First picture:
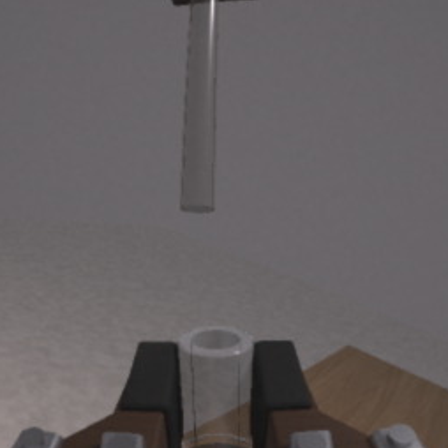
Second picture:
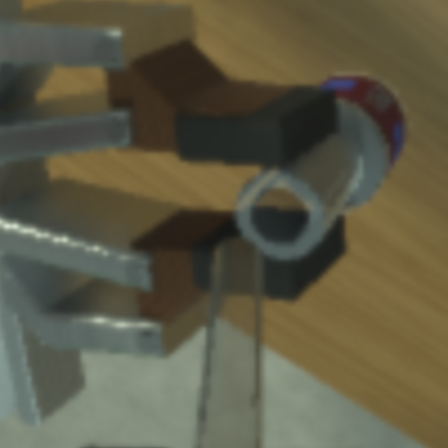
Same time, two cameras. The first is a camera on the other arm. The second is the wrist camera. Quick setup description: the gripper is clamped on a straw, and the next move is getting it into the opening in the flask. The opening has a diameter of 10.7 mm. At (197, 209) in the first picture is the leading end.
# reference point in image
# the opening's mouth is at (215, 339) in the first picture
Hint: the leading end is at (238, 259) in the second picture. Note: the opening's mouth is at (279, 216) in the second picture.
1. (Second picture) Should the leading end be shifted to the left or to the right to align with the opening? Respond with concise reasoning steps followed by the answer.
Leading end at (238, 259), opening at (279, 216)
Gap along the axis ≈ 27.4 mm
Pushed straight in, it lands at (289, 198)
Its miss has a component of 9.9 px to the right
Scale that way ≈ 5.62 px/mm
Offset = 9.9 / 5.62 = 1.8 mm
Answer: Left
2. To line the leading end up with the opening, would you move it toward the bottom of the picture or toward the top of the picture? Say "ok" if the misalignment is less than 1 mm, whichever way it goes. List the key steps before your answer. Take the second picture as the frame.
Leading end at (238, 259), opening at (279, 216)
Gap along the axis ≈ 27.4 mm
Pushed straight in, it lands at (289, 198)
Its miss has a component of 19.3 px toward the top of the picture
Scale that way ≈ 5.42 px/mm
Offset = 19.3 / 5.42 = 3.6 mm
Answer: Down
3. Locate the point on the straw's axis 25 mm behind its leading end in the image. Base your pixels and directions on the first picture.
(200, 100)
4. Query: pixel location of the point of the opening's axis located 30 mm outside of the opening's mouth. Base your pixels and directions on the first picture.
(213, 196)
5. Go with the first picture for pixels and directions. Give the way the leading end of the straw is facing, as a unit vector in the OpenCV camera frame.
[-0.02, 1.00, -0.06]
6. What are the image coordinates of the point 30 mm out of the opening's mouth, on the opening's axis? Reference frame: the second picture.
(221, 287)
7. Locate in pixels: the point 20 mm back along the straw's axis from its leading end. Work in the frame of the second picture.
(235, 321)
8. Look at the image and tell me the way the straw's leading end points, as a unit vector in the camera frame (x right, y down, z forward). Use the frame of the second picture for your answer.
[0.04, -0.45, 0.89]
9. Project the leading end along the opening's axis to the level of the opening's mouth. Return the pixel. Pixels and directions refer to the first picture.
(200, 335)
